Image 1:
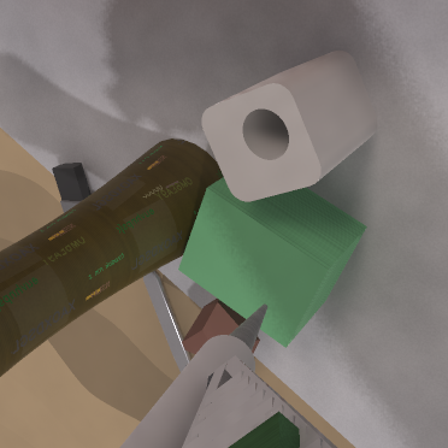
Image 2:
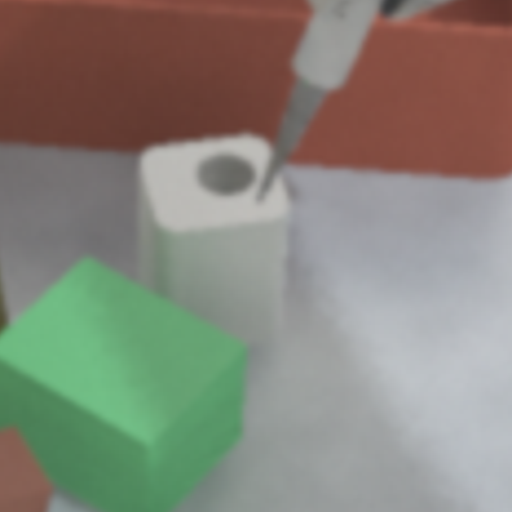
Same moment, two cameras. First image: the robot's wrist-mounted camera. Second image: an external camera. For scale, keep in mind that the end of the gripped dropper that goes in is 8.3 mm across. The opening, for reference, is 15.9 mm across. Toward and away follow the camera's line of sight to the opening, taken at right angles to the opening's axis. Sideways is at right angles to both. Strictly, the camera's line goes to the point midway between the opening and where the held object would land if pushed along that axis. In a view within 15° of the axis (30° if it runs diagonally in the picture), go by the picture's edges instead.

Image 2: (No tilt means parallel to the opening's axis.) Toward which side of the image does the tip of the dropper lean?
Left
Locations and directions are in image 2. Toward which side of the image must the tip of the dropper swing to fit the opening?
Right
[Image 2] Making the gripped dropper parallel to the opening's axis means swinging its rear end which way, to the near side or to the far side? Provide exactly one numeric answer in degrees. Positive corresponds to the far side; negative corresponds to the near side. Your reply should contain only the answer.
-13
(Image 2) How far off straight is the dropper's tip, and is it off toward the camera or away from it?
13°, toward the camera
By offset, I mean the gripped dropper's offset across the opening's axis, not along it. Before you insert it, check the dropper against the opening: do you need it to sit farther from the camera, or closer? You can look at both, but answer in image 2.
Farther
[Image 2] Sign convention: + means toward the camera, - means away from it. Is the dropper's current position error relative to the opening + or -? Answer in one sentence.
The error is +.
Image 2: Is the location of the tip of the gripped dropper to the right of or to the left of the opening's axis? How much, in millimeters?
right, 8.6 mm
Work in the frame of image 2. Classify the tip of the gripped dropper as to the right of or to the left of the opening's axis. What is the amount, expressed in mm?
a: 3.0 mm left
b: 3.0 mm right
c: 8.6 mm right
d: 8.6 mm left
c
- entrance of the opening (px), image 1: [265, 134]
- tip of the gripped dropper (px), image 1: [264, 306]
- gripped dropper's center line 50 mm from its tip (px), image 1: [210, 387]
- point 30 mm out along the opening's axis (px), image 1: [208, 170]
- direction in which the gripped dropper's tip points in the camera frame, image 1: [0.22, -0.16, 0.96]
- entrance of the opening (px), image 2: [225, 174]
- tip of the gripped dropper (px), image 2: [258, 201]
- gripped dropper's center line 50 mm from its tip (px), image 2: [338, 28]
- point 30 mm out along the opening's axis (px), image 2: [230, 86]
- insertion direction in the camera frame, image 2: [-0.02, 0.78, 0.63]
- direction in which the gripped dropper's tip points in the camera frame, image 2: [-0.36, 0.83, 0.42]
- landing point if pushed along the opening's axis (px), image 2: [253, 287]
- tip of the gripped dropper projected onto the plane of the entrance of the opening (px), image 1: [311, 258]
